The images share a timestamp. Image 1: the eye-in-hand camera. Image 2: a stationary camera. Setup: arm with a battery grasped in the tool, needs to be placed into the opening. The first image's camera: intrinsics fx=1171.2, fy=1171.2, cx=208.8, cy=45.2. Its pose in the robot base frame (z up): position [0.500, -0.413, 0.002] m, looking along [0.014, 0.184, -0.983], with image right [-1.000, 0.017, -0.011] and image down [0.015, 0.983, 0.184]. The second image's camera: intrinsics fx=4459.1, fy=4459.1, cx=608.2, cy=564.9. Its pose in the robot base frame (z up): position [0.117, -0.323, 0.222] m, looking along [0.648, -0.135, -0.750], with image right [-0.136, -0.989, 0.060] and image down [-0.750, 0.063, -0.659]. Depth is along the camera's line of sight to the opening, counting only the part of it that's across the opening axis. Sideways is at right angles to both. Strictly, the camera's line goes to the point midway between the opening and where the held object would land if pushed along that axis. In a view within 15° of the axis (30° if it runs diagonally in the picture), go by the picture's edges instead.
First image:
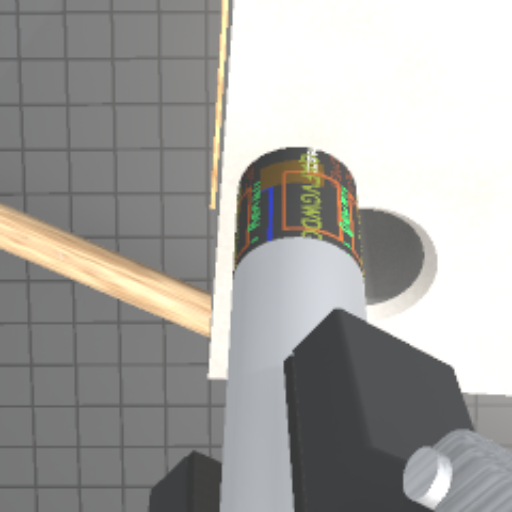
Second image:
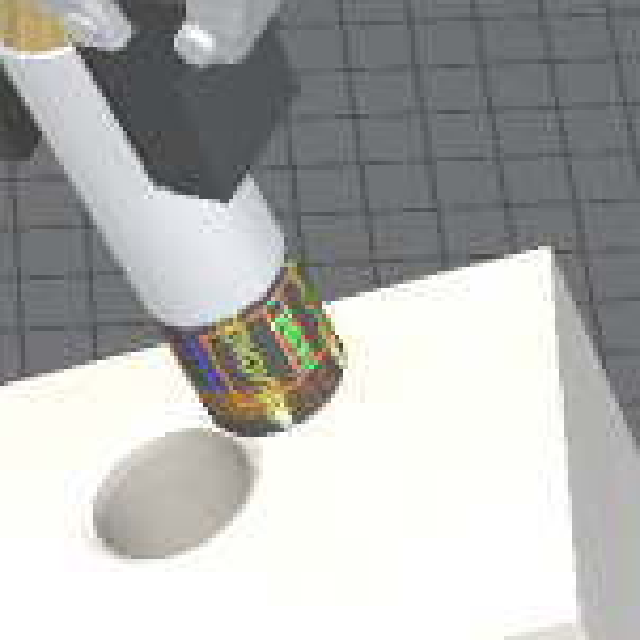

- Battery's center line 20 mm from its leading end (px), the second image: x=214, y=270
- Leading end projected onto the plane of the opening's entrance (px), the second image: x=278, y=384

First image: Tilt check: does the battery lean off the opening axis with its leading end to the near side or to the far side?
Near side
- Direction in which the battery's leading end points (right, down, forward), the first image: [0.06, -0.54, 0.84]

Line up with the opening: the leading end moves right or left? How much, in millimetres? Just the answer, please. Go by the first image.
9.0 mm right
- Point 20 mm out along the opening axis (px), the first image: x=373, y=358
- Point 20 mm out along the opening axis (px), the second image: x=106, y=375
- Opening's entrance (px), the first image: x=361, y=266

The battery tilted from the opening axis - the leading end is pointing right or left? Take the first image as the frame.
Right

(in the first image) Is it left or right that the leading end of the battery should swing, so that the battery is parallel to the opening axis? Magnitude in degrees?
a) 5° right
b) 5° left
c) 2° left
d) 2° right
c
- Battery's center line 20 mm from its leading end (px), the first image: x=298, y=284
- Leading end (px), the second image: x=277, y=381

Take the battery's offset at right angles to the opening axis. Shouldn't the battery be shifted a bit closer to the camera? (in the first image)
No

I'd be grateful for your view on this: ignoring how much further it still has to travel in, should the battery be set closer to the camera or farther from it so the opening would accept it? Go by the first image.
farther
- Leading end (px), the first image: x=297, y=192
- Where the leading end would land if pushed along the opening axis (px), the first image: x=296, y=190
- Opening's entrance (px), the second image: x=166, y=483
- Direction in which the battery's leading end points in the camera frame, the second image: [0.32, 0.63, 0.71]
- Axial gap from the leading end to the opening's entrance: 0.5 mm

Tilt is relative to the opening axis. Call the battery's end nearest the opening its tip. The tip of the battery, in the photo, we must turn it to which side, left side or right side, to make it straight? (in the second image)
left
